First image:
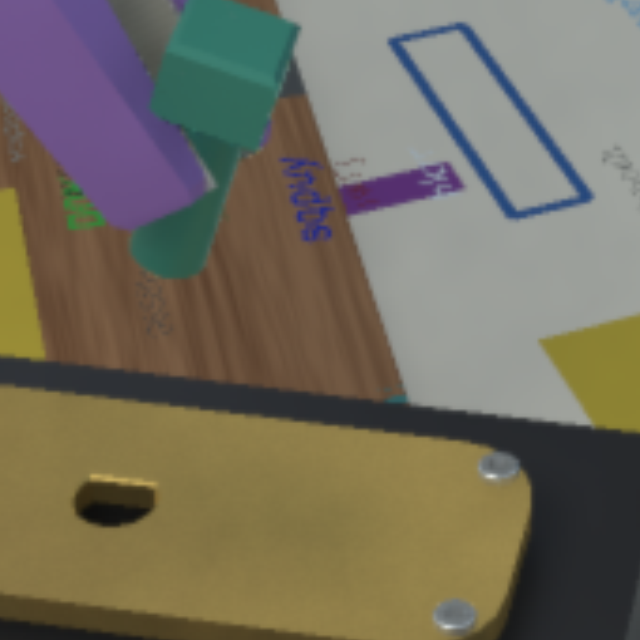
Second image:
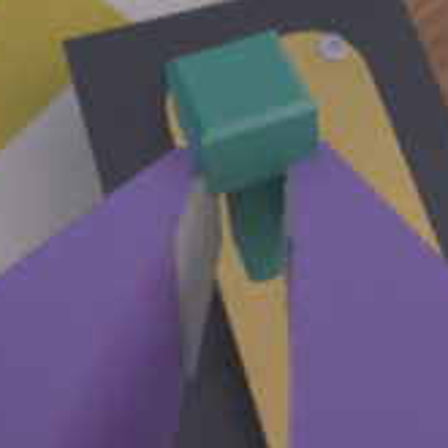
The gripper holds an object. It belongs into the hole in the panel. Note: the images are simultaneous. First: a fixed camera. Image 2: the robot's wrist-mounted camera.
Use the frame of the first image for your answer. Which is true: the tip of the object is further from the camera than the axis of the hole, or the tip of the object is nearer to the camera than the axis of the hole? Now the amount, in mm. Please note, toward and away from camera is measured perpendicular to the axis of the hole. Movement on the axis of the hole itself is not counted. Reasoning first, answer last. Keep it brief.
The first image: tip at (166, 256), hole at (114, 496)
The second image: tip at (259, 255), hole at (342, 306)
Let g be the gap along the axis, d the offset away from the first image's camera, and s the offset to the right in the first image
s ≈ 9.9 mm
In the first image it looks 30.1 mm out along the axis: 0.75 g + 0.66 d - 0.01 s = 30.1
In the second image it looks 1.3 mm out along the axis: 0.27 g - 0.87 d + 0.41 s = 1.3
Solving: g = 29.4 mm, d = 12.3 mm
So: further, 12.3 mm
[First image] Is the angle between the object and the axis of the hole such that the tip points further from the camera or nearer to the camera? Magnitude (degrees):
further, 6°
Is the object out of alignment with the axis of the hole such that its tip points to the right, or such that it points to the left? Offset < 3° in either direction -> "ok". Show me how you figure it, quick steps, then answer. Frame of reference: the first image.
Tip at (166, 256)
30 mm back along its center line: (222, 77)
If it were straight, that would be at (148, 61)
The difference has a component of 71.5 px to the right
At about 8.16 px/mm, that's 71.5 / 8.16 = 8.8 mm
Its top leans asin(8.8 / 30) = 17° that way, so its tip points to the left
So: left
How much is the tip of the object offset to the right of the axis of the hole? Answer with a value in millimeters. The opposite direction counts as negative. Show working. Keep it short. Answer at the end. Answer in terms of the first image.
Tip at (166, 256), hole at (114, 496)
Gap along the axis ≈ 29.5 mm
Pushed straight in, it lands at (182, 429)
Its miss has a component of 74.3 px to the right
Scale that way ≈ 7.54 px/mm
Offset = 74.3 / 7.54 = 9.9 mm
So: 9.9
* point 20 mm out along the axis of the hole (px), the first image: (101, 379)
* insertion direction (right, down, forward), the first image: [-0.01, 0.79, 0.61]
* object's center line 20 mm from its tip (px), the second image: (249, 170)
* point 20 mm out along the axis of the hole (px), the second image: (357, 275)
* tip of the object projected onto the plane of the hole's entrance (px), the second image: (253, 304)
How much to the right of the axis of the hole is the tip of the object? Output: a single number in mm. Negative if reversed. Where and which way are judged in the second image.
-15.7
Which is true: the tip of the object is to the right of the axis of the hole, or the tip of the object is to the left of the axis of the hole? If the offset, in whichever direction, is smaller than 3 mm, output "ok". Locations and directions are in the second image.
left
